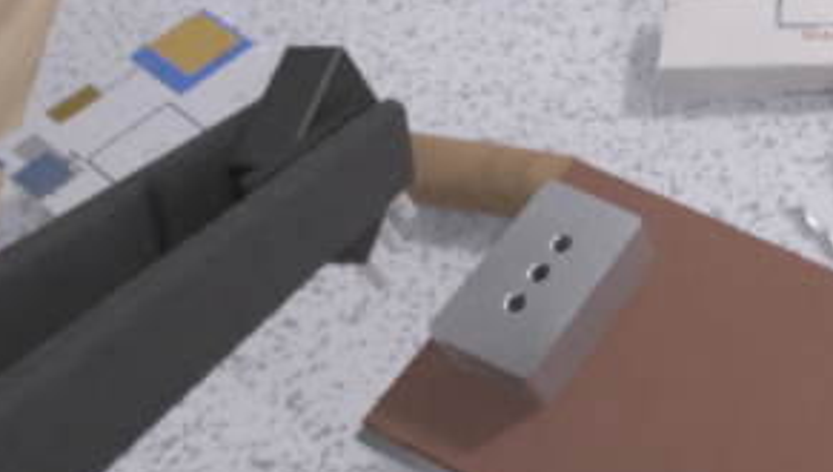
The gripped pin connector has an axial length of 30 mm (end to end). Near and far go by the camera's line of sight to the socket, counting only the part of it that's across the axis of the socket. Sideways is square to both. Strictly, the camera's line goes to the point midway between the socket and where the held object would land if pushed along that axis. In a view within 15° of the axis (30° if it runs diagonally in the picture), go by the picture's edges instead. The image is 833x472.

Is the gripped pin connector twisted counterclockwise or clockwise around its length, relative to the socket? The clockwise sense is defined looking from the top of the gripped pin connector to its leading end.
counterclockwise
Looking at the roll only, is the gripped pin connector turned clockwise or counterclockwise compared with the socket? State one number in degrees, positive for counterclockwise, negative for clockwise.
25
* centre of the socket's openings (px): (538, 272)
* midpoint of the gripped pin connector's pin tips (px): (396, 247)
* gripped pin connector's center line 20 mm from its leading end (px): (328, 158)
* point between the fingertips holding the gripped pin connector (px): (339, 140)
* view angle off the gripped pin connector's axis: 39 degrees
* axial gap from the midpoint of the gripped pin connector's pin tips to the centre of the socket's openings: 14.7 mm
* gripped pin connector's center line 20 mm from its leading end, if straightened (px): (331, 160)
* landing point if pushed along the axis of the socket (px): (435, 299)
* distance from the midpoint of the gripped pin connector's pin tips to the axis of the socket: 13.8 mm
